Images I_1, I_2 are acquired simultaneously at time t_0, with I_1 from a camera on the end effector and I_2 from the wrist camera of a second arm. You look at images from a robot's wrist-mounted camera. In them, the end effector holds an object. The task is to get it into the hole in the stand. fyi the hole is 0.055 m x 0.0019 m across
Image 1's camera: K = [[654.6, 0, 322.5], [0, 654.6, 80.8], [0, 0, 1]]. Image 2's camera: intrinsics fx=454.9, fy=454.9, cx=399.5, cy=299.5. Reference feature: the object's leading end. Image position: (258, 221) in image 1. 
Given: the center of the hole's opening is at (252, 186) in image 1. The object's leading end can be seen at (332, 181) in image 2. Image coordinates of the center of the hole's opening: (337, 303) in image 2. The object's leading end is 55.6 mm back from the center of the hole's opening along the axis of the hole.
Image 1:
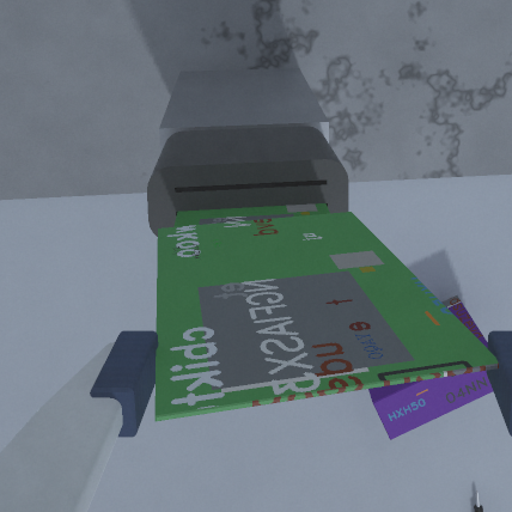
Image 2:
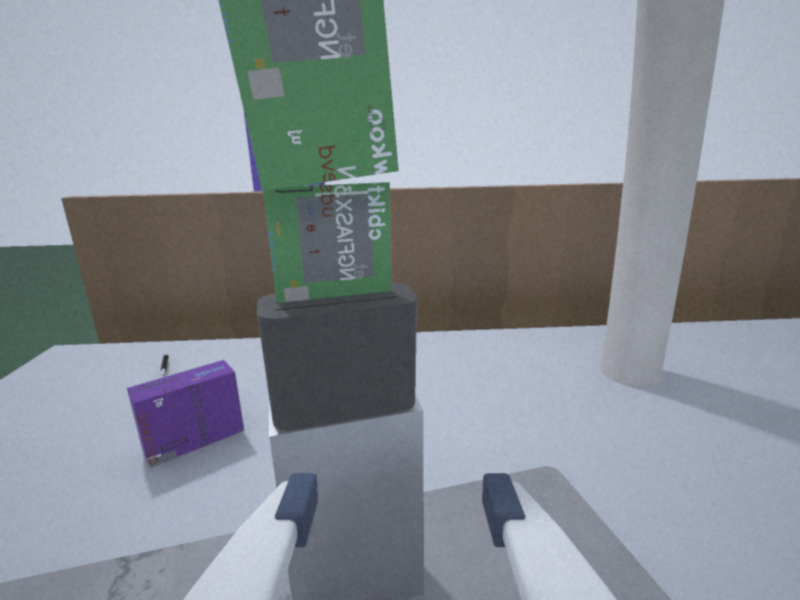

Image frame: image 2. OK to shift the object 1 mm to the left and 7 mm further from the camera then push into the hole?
No. Swing the object's tail end 6 degrees to the right and 3 degrees further from the camera, pivoting on its tip. Then make that move, and push it straight in.

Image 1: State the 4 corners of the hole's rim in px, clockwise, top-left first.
(176, 187), (325, 179), (326, 184), (176, 192)

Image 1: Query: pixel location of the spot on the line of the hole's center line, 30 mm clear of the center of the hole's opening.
(255, 213)

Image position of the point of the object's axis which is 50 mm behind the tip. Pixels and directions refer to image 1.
(293, 294)

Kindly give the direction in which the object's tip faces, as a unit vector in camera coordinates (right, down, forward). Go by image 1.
[-0.24, -0.09, 0.97]

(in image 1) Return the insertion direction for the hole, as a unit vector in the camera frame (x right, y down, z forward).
[-0.14, -0.14, 0.98]

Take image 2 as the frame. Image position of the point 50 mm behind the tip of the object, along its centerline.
(309, 34)

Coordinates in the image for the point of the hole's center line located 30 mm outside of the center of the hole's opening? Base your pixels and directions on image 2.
(333, 239)

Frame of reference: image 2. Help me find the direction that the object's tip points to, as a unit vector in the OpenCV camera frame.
[0.09, 0.88, 0.46]

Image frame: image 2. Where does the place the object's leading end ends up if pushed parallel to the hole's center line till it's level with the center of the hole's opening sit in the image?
(340, 309)

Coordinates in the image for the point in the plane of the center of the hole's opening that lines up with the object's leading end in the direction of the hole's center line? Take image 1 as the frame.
(251, 167)

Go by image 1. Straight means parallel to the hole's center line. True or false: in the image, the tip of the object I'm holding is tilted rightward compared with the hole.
False
